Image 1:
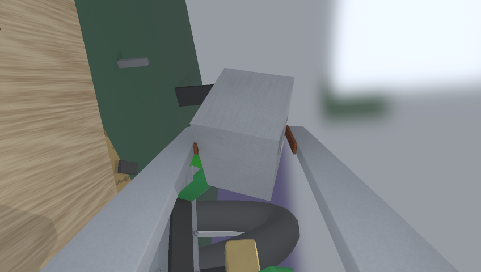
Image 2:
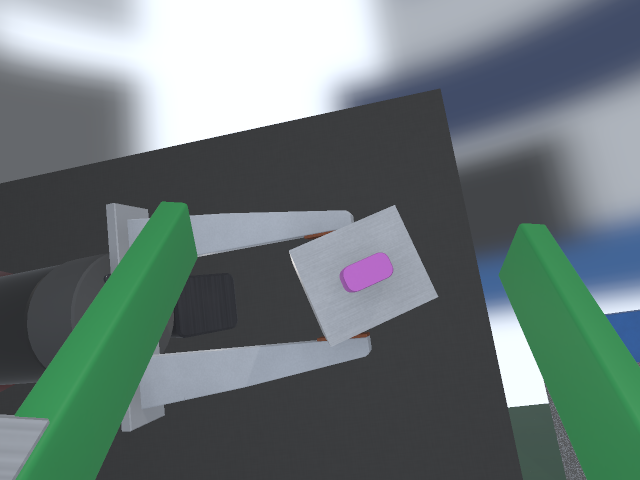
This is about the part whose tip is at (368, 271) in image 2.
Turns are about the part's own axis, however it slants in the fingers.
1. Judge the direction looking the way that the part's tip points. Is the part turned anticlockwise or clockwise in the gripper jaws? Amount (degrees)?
Clockwise, 16 deg
